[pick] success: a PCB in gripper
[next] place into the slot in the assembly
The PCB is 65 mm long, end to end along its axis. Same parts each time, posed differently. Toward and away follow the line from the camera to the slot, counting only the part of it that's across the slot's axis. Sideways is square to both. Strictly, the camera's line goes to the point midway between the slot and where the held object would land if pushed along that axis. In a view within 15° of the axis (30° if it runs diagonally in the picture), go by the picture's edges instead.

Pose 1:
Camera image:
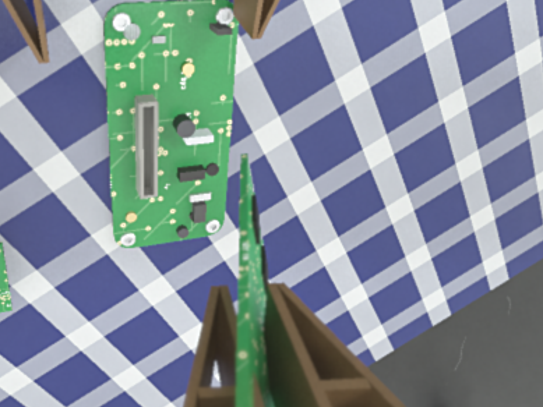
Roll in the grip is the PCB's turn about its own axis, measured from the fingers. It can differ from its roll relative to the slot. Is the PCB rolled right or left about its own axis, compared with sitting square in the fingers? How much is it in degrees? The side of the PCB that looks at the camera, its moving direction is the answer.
13.0 deg left
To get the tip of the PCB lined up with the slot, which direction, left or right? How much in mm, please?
18 mm left
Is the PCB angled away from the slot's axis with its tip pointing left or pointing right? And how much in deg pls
20.7 deg right
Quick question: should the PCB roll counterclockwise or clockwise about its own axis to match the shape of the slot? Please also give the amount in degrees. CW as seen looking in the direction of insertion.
13.4 deg clockwise
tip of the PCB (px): (254, 211)
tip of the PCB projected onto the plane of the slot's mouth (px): (186, 117)
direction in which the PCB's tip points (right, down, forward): [0.15, -0.46, 0.88]

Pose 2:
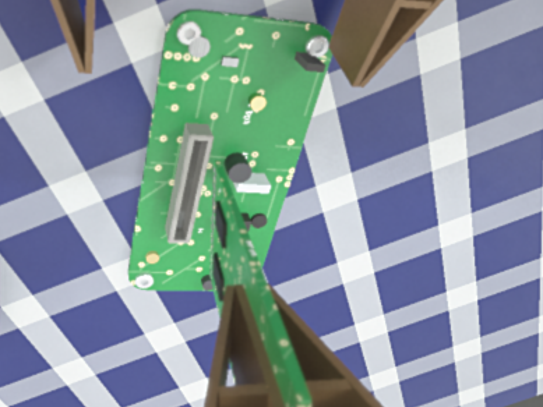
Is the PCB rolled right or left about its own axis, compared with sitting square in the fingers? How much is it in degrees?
0.0 deg
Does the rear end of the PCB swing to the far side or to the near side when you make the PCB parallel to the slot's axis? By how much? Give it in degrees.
7.4 deg to the far side
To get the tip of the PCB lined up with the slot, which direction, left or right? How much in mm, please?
4 mm left
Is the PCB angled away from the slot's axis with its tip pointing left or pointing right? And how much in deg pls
1.8 deg right
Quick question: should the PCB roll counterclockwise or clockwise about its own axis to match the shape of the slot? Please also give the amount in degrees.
8.3 deg clockwise
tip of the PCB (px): (214, 219)
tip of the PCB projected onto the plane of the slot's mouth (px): (199, 174)
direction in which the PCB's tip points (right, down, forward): [-0.06, -0.39, 0.92]

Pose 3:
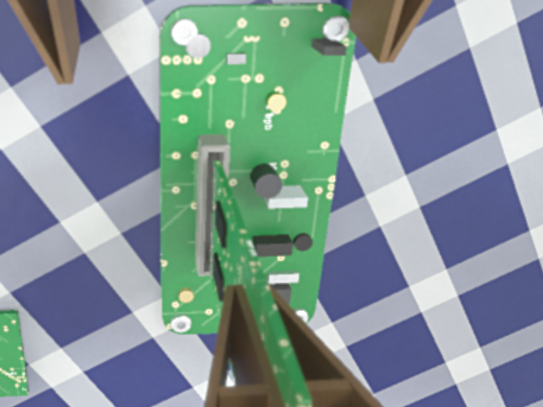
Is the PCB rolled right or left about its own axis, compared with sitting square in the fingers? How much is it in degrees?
0.0 deg
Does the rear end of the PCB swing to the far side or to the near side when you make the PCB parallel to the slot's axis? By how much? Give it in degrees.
0.0 deg
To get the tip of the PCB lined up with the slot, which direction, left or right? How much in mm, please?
0 mm
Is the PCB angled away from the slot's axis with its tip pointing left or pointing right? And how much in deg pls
0.0 deg
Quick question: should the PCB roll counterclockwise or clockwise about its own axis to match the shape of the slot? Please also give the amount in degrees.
0.0 deg
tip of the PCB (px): (214, 219)
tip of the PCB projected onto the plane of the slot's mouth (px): (213, 215)
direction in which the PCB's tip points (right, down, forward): [-0.06, -0.39, 0.92]

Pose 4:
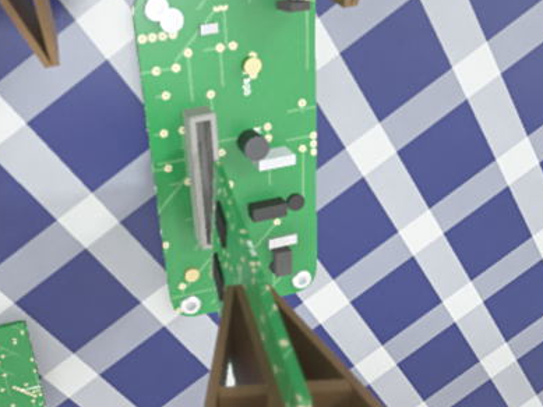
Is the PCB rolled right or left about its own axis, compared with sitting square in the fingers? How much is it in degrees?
0.0 deg
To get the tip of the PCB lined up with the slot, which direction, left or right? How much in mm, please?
3 mm right
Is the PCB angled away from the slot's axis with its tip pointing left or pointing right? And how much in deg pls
8.5 deg right
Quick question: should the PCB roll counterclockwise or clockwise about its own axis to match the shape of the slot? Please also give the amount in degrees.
5.8 deg counterclockwise
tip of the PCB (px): (214, 219)
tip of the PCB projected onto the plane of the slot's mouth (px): (206, 206)
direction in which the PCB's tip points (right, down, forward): [-0.06, -0.39, 0.92]

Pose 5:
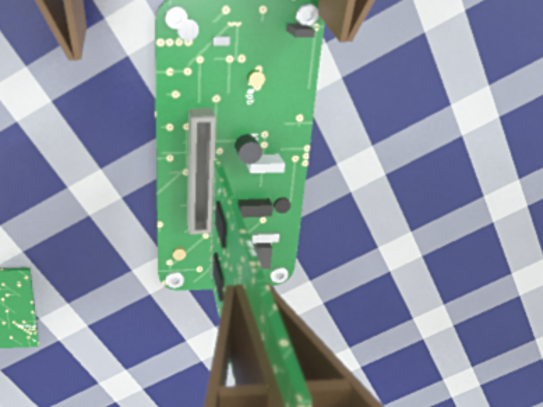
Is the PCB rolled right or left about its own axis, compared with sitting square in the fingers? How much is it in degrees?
0.0 deg
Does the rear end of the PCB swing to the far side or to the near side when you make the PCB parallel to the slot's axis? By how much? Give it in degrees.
0.1 deg to the far side
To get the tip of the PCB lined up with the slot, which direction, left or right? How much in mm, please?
0 mm
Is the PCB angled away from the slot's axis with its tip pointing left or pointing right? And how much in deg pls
0.2 deg right
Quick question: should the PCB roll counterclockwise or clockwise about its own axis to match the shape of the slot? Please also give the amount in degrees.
0.0 deg
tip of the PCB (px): (214, 219)
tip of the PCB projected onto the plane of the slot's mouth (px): (202, 177)
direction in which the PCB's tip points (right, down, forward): [-0.06, -0.39, 0.92]

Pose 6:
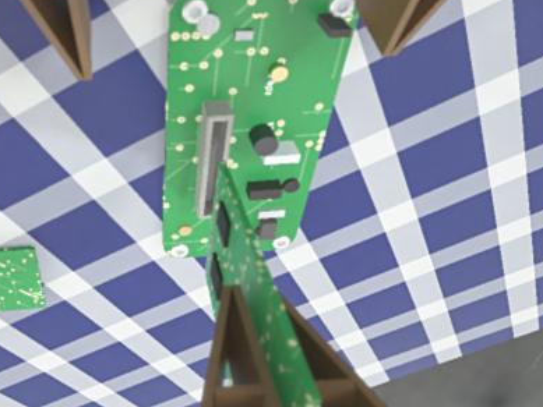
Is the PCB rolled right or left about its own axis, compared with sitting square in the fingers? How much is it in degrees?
4.1 deg right
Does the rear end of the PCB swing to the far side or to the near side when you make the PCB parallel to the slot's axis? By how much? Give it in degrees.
15.8 deg to the far side
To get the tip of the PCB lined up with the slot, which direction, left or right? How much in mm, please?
3 mm right
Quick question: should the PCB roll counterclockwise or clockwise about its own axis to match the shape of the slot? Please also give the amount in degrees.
4.1 deg counterclockwise
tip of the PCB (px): (214, 219)
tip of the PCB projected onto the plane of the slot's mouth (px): (201, 172)
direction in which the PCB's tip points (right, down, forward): [-0.06, -0.39, 0.92]

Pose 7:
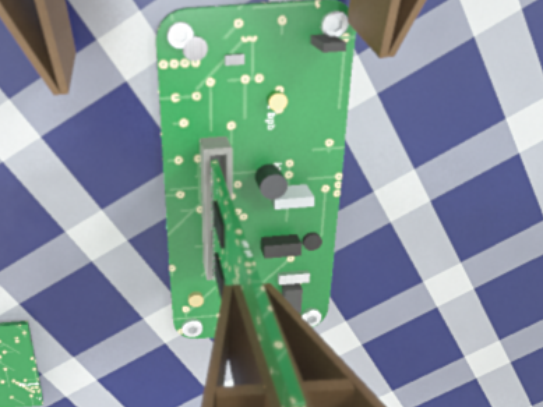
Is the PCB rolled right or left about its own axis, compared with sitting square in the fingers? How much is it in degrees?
2.8 deg left
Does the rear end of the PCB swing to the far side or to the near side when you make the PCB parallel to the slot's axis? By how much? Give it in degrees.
0.4 deg to the near side
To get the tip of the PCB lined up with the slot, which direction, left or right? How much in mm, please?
1 mm right
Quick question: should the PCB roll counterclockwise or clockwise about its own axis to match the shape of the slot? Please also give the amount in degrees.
0.0 deg
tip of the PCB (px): (214, 218)
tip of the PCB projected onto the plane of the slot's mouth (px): (214, 218)
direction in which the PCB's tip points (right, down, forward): [-0.06, -0.40, 0.91]

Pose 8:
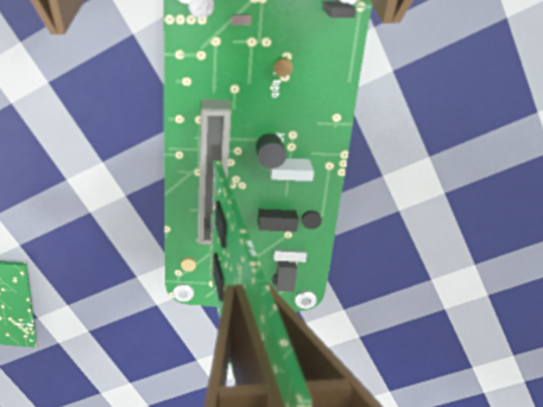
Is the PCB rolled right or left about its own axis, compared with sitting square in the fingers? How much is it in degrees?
0.0 deg
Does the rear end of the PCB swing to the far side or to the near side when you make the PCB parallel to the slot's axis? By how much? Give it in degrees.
0.5 deg to the far side
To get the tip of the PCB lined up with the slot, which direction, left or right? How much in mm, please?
0 mm
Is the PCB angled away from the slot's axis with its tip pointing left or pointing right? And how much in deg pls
8.7 deg left
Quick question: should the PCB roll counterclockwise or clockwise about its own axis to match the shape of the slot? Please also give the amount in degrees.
0.0 deg
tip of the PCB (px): (214, 219)
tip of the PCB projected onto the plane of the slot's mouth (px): (214, 212)
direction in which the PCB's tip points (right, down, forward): [-0.06, -0.39, 0.92]
